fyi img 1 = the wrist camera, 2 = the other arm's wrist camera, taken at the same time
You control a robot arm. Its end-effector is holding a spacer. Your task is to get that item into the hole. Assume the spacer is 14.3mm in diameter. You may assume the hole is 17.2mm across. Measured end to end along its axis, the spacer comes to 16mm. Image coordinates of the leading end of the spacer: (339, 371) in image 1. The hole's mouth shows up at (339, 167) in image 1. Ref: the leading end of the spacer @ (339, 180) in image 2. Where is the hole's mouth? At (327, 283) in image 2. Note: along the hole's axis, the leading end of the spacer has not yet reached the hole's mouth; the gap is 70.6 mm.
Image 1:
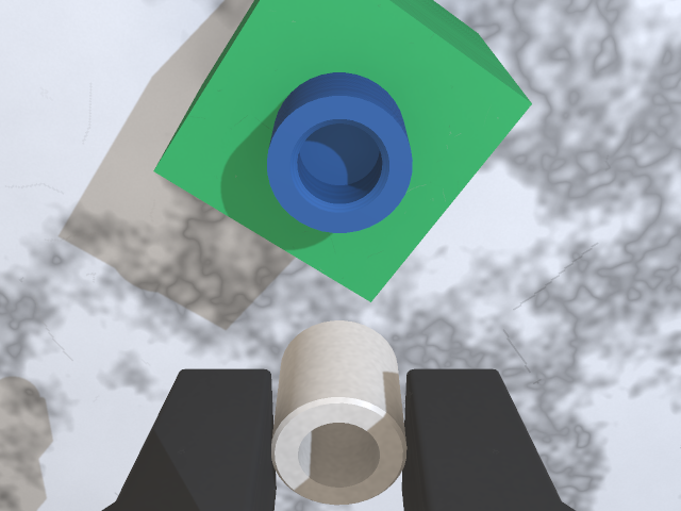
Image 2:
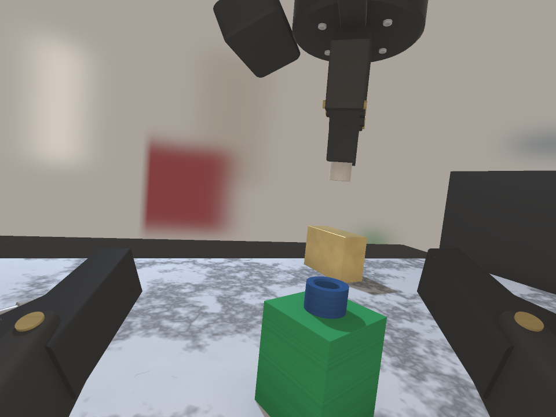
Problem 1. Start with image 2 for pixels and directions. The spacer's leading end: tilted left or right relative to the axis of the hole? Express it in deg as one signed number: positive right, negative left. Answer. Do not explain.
1
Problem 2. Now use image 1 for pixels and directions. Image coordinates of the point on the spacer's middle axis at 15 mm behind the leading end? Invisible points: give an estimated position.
(338, 451)
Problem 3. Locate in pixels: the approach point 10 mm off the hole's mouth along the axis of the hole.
(340, 185)
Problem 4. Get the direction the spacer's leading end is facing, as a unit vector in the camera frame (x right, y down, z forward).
[0.00, -0.44, 0.90]
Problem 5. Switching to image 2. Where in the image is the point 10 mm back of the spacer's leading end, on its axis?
(340, 165)
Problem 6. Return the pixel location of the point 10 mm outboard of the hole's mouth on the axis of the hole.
(329, 269)
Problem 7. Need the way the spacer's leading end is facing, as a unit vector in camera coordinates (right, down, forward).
[-0.08, 0.99, 0.09]
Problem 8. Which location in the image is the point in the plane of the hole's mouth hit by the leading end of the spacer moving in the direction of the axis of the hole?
(327, 283)
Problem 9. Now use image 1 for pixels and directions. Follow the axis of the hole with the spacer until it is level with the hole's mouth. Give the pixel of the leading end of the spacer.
(337, 167)
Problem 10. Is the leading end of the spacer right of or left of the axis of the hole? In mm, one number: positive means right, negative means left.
-0.4
